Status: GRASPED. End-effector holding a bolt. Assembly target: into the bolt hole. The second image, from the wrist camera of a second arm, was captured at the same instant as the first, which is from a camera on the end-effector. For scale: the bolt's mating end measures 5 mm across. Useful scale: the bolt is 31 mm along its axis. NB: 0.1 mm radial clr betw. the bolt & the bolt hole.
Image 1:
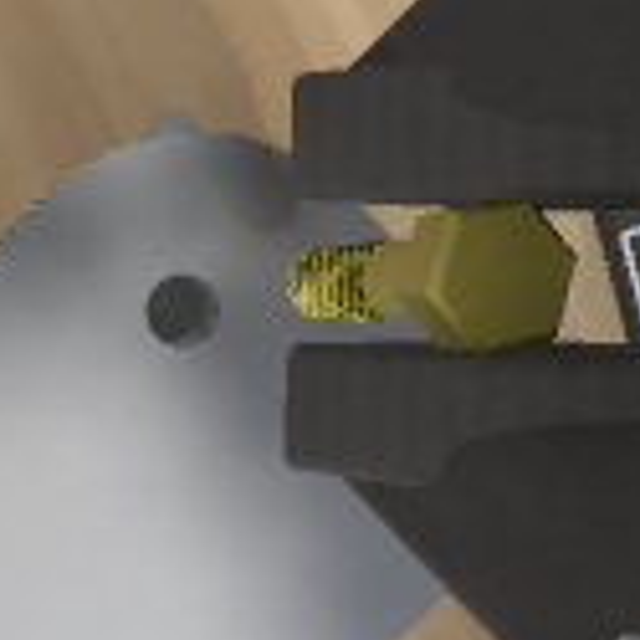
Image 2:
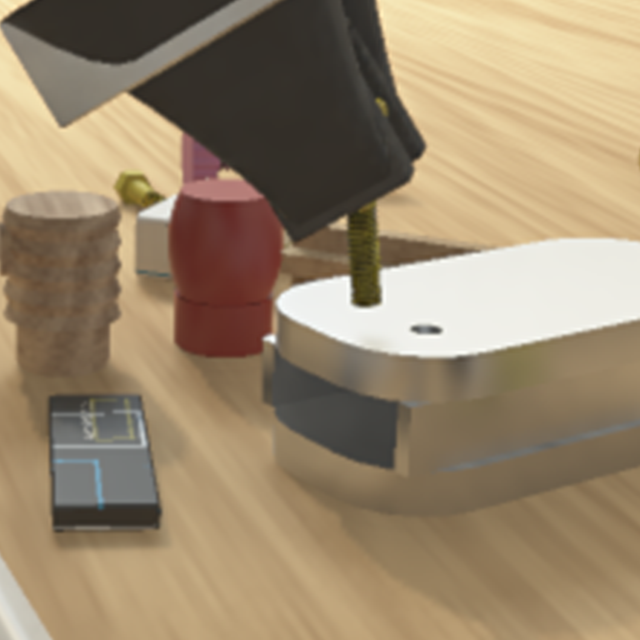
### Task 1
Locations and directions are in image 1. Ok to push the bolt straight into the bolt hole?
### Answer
No. Tilt the bolt's back end 5 degrees to the left and 3 degrees toward the bottom of the picture, pivoting on its leading end. Shift the bolt 9.1 mm to the left and 2.1 mm toward the bottom of the picture. Then guide it straight in.
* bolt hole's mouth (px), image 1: (182, 310)
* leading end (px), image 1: (320, 283)
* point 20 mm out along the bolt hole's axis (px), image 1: (228, 328)
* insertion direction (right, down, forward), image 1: [-0.13, 0.02, 0.99]
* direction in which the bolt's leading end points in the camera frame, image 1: [-0.23, 0.06, 0.97]
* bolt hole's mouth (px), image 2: (426, 329)
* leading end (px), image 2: (366, 303)
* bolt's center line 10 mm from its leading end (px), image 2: (363, 240)
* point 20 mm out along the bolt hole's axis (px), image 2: (433, 202)
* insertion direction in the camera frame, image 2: [-0.01, 0.95, 0.31]
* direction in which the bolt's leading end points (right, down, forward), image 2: [0.09, 0.94, 0.33]
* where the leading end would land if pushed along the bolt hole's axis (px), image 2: (365, 329)
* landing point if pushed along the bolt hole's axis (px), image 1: (307, 281)
